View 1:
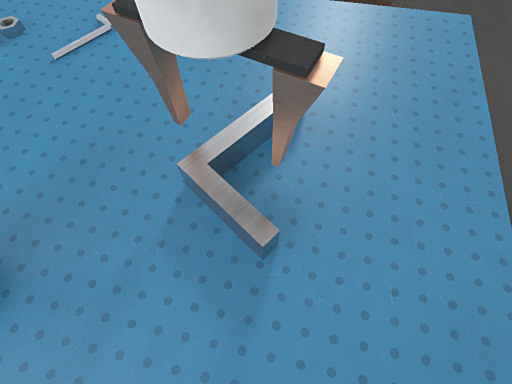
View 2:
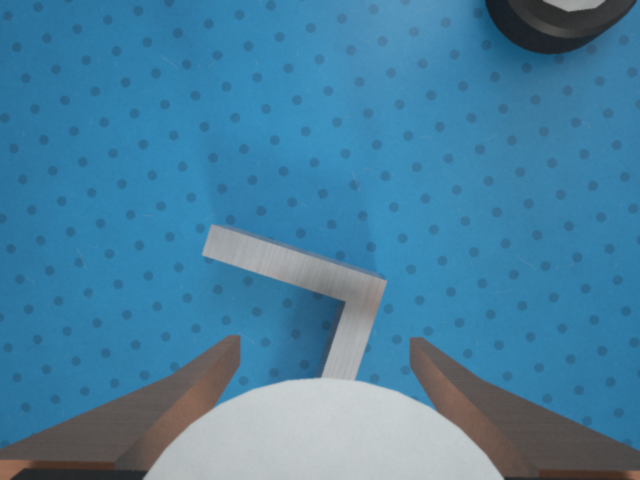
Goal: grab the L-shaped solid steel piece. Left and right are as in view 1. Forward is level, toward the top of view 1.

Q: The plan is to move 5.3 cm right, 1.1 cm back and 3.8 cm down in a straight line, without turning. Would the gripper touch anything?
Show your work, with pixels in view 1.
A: Path of the gripper's tip: (229, 138) to (290, 173)
Height above the table: 5.3 cm to 1.5 cm
After 3.2 cm, a finger hits the L-shaped solid steel piece at (210, 141).
Answer: Yes.
